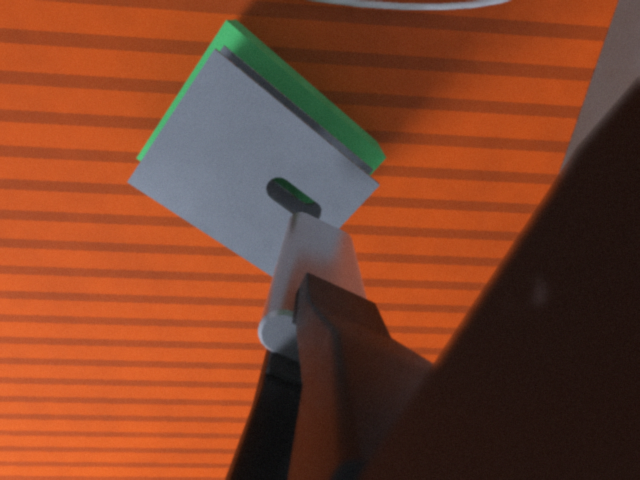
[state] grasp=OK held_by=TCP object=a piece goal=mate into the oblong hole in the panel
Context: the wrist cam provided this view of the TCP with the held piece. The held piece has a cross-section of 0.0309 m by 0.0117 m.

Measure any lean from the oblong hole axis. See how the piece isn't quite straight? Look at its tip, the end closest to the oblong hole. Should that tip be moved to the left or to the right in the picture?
Left
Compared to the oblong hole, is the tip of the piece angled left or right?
Right.
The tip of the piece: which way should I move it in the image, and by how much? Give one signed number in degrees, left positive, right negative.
2°
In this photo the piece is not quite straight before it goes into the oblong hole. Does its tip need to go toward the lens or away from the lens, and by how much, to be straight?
Toward the lens, 10°
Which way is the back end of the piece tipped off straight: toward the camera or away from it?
The back end is tipped toward the camera.
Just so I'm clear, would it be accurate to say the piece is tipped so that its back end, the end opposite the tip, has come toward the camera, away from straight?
Yes
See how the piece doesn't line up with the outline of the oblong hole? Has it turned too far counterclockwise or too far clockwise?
counterclockwise
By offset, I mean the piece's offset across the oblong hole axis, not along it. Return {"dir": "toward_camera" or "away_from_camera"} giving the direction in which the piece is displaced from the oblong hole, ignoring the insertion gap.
{"dir": "away_from_camera"}
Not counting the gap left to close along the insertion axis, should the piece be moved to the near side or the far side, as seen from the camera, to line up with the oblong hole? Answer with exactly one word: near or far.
near
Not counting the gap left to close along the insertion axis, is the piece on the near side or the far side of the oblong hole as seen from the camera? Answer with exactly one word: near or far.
far
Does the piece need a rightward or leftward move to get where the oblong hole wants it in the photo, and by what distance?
Leftward, 12.1 mm
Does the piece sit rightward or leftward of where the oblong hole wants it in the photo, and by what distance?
Rightward, 12.1 mm
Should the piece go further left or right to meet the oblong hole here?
left
